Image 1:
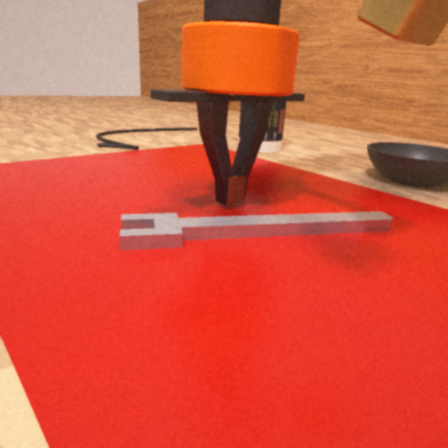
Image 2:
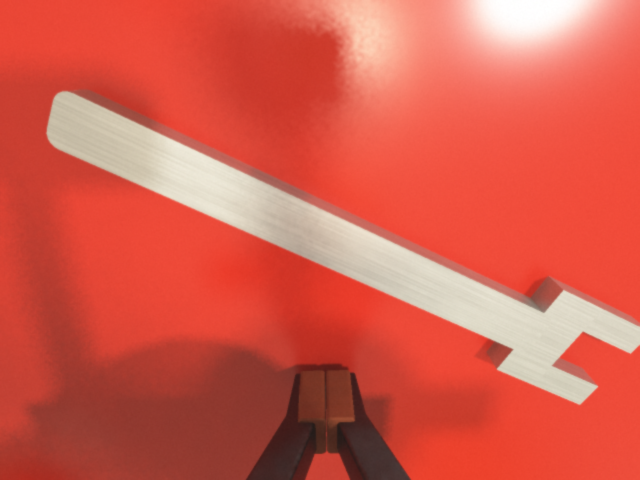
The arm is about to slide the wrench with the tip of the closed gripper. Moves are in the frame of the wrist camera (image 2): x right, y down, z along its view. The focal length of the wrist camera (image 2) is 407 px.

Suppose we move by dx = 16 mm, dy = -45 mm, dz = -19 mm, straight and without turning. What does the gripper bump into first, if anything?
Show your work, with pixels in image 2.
Path of the gripper's tip: [325, 386] to [377, 268]
Height above the table: 4 mm to 4 mm
After 37 mm, a finger hits the wrench at [392, 295].
Answer: The wrench
